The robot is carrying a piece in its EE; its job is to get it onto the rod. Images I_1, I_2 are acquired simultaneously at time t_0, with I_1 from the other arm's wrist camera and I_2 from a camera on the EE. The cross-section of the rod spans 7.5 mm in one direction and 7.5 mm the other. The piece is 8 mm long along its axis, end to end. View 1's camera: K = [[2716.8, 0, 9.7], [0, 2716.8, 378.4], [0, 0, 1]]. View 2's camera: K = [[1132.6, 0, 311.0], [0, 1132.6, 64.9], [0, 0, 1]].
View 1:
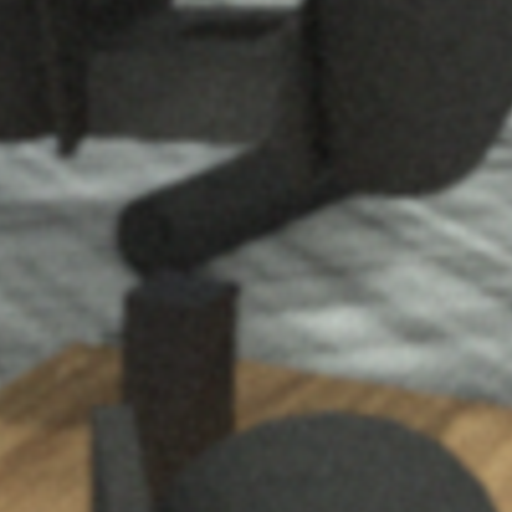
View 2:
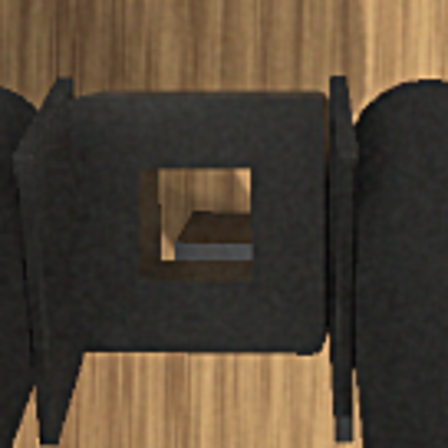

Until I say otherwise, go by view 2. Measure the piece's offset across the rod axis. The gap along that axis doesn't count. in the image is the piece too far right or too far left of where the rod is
too far right
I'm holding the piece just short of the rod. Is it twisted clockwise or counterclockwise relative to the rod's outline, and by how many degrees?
Counterclockwise, 2 degrees.
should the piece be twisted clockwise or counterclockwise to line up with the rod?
clockwise
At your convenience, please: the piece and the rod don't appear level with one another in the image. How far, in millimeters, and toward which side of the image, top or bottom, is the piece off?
Toward the top, 9 mm
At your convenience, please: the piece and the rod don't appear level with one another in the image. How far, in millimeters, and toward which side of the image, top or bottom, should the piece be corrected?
Toward the bottom, 9 mm
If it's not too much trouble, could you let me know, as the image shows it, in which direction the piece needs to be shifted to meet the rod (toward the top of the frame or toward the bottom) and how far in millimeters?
Toward the bottom of the frame, 9 mm
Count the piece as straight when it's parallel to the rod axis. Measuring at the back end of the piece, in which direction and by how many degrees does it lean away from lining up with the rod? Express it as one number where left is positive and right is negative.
+5°
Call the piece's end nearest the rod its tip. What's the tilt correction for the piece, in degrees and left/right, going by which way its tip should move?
5° left
